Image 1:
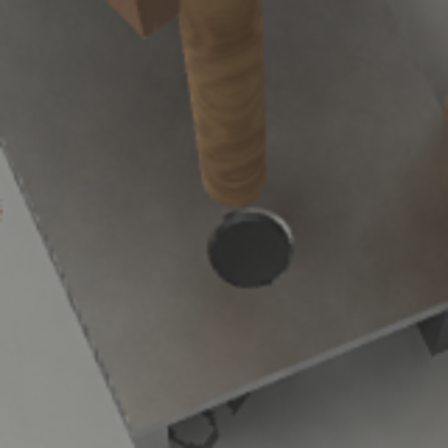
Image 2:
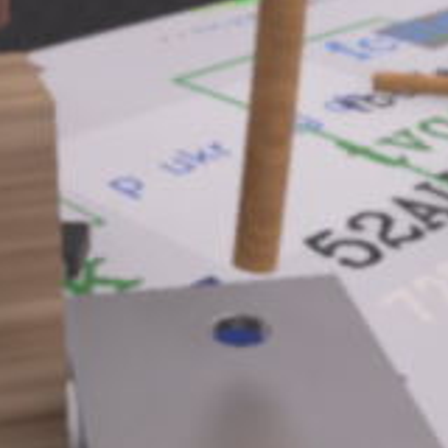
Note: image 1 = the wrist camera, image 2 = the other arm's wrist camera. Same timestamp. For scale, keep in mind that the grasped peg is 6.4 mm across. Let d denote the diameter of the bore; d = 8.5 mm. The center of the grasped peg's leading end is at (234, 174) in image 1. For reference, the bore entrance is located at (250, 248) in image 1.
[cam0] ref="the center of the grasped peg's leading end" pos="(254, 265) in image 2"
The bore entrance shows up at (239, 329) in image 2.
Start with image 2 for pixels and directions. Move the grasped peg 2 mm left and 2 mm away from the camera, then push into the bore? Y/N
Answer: No. Swing the grasped peg's rear end 3.8° left and 9.3° toward the camera, pivoting on its lower end. Then make that move, and slide it straight in.
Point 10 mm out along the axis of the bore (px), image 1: (253, 204)
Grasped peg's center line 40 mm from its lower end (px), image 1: (220, 13)
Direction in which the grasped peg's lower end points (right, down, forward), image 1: [0.06, 0.03, 1.00]
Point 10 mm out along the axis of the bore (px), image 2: (242, 269)
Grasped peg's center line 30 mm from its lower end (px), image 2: (278, 48)
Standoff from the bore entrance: 12 mm
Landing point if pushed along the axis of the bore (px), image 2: (250, 339)
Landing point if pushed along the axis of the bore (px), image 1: (232, 228)
